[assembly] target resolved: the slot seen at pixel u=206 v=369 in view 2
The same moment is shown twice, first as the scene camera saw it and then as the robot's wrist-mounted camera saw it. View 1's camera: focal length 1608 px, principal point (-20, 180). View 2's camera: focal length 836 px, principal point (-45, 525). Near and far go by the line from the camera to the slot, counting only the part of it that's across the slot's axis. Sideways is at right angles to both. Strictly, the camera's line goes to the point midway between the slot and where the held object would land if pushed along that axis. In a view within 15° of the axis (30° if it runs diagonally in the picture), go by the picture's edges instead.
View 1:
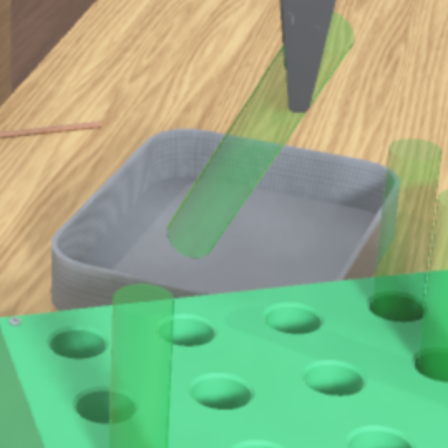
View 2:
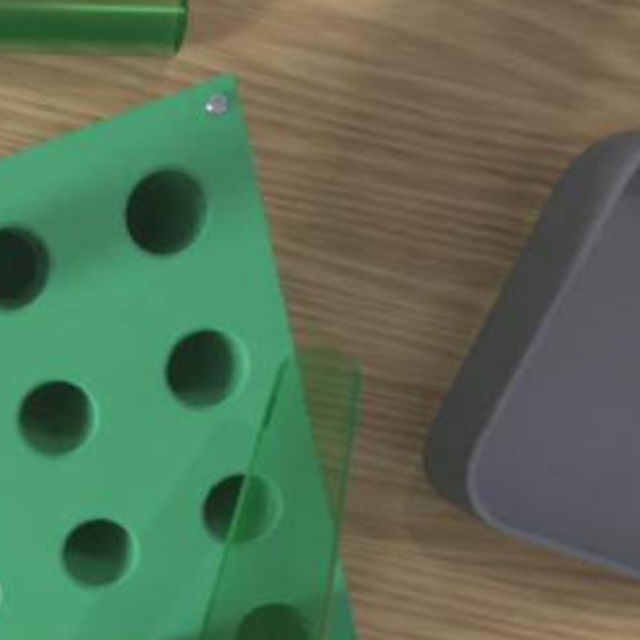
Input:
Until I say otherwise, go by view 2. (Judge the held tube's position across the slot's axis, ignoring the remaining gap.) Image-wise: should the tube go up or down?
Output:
Down
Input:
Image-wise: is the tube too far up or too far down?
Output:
Too far up
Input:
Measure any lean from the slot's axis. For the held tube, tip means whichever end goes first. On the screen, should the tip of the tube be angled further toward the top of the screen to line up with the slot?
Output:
No
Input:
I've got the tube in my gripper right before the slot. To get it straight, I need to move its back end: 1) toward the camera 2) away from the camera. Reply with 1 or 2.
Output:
2
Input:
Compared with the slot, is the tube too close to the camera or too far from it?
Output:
Too far
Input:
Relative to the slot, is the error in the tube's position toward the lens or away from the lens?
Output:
Away from the lens
